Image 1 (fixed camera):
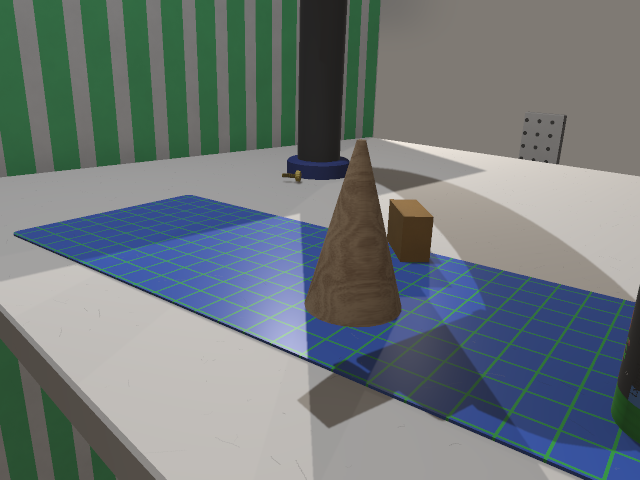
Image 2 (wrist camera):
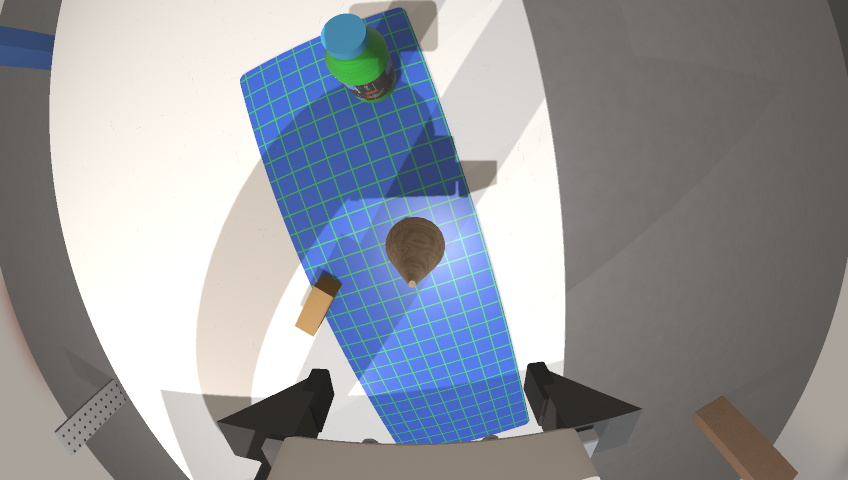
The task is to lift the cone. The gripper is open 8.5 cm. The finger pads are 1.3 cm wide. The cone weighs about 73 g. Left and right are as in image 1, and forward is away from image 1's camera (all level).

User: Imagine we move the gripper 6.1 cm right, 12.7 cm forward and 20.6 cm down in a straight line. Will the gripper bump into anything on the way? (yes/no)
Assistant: no
